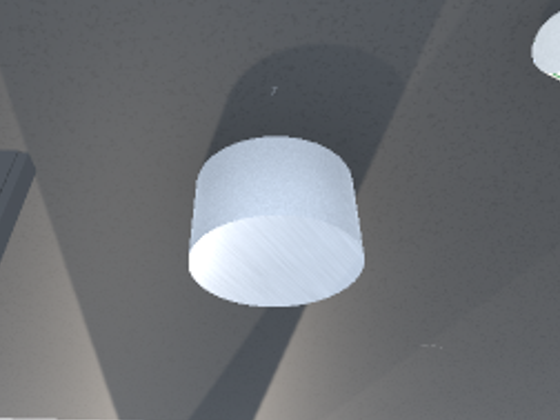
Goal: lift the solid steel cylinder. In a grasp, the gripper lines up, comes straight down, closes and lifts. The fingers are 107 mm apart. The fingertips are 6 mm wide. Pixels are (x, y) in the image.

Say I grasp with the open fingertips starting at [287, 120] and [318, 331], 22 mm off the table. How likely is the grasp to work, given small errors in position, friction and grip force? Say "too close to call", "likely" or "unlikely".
likely
